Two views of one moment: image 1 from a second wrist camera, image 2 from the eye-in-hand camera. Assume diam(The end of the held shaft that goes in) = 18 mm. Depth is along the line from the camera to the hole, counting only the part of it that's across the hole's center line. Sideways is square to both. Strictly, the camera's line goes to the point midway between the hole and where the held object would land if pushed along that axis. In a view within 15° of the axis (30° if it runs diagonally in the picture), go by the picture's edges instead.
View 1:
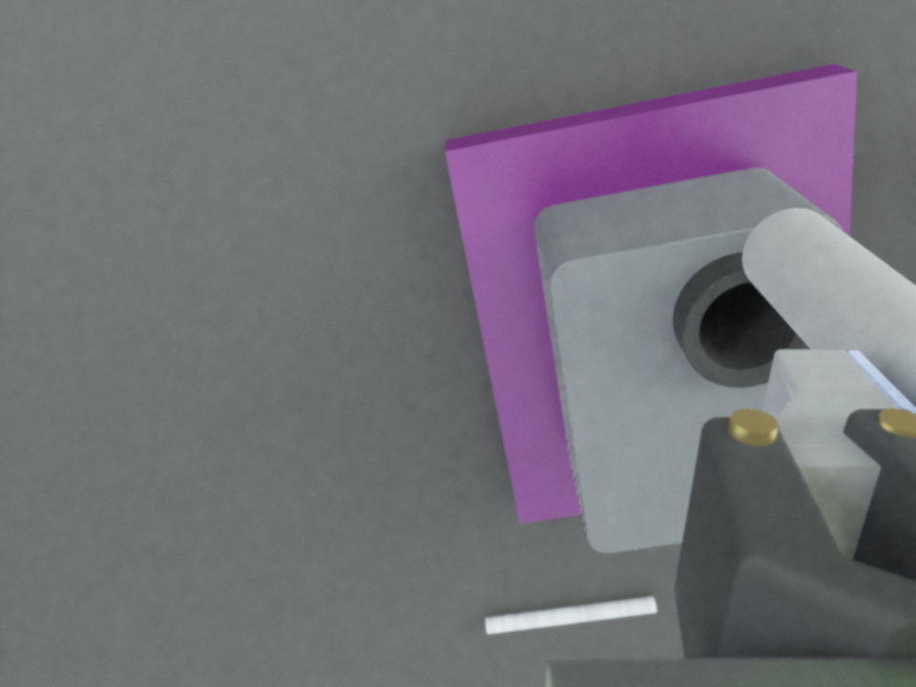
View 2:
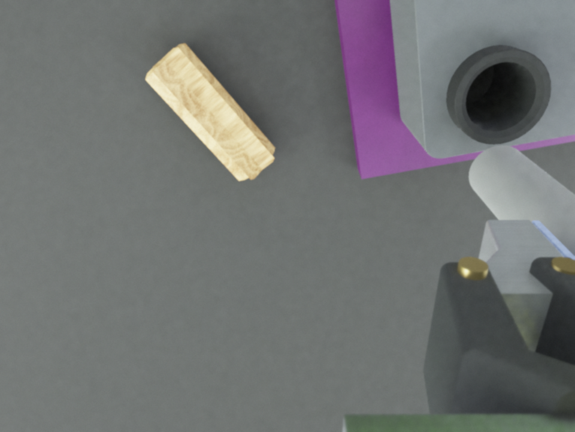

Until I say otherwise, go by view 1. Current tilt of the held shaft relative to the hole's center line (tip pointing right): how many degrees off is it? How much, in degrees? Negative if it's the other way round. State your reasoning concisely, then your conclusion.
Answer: Tip at (787, 251)
30 mm back along its center line: (858, 316)
If it were straight, that would be at (856, 316)
The difference has a component of 1.6 px right
At about 6.54 px/mm, that's 1.6 / 6.54 = 0.2 mm
Its tail end leans asin(0.2 / 30) = 0° that way
Answer: 0
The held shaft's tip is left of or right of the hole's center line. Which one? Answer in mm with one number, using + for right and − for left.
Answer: 15.8
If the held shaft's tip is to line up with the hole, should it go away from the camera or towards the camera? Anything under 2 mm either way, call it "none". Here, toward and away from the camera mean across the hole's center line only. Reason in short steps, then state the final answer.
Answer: View 1: tip at (787, 251), hole at (751, 330)
View 2: tip at (497, 172), hole at (502, 99)
Let g be the gap along the axis, d the offset away from view 1's camera, and s the offset to the right in view 1
s ≈ 15.8 mm
In view 1 it looks -9.1 mm out along the axis: 0.55 g + 0.83 d - 0.06 s = -9.1
In view 2 it looks 11.9 mm out along the axis: 0.45 g - 0.85 d - 0.28 s = 11.9
Solving: g = 7.9 mm, d = -15.0 mm
Answer: Away
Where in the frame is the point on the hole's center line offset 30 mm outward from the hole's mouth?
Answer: (805, 402)
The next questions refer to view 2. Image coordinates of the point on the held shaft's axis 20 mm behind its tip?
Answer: (523, 197)
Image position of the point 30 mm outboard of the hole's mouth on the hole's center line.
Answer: (548, 125)
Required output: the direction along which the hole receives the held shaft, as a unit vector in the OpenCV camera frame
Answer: [0.00, -0.45, 0.89]
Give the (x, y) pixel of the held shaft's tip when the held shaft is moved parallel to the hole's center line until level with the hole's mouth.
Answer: (488, 163)
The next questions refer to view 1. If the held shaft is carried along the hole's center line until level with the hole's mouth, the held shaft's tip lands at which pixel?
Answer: (773, 237)
